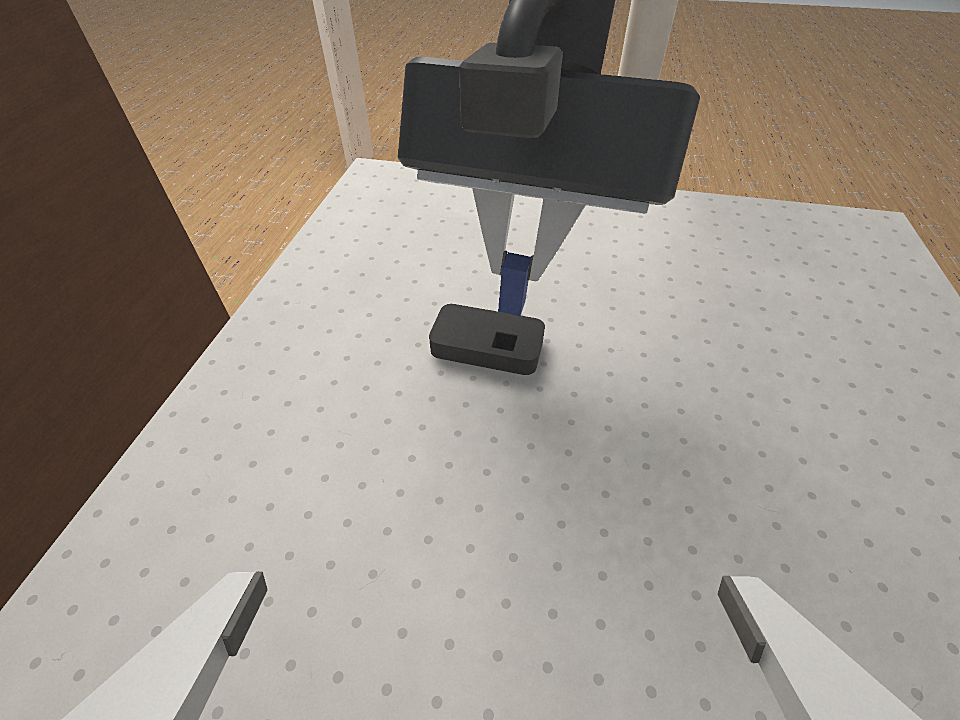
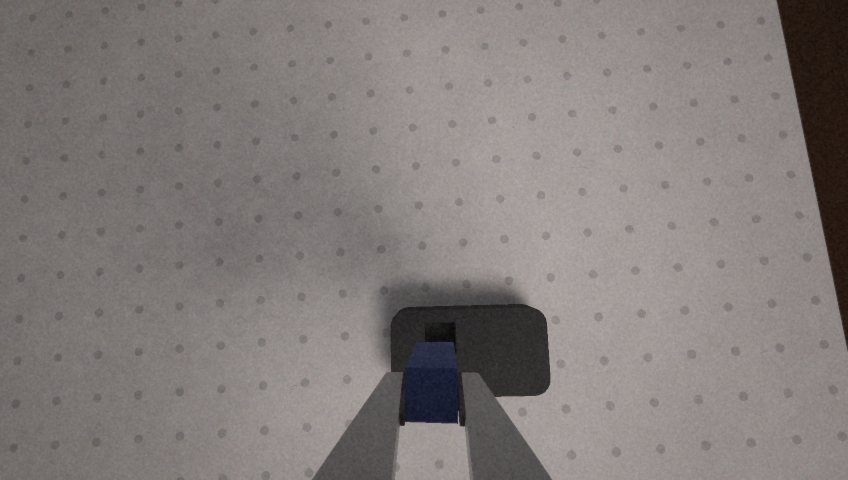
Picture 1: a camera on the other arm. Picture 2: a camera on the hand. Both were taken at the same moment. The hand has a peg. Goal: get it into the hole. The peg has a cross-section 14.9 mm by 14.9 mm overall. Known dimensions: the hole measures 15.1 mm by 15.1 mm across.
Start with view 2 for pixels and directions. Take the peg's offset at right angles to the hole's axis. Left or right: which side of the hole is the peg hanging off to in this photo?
left
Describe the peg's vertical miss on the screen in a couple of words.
Too far down
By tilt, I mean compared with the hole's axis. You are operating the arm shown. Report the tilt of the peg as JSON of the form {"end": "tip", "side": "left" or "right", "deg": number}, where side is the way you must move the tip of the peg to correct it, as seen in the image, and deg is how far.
{"end": "tip", "side": "left", "deg": 2}
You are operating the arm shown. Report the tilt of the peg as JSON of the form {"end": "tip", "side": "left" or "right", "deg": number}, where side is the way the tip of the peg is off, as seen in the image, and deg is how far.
{"end": "tip", "side": "right", "deg": 2}
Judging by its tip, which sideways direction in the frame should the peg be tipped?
Left
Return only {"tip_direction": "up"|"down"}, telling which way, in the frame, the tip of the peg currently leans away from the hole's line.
{"tip_direction": "down"}
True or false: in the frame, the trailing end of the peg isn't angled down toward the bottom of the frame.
True
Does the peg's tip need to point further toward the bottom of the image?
No
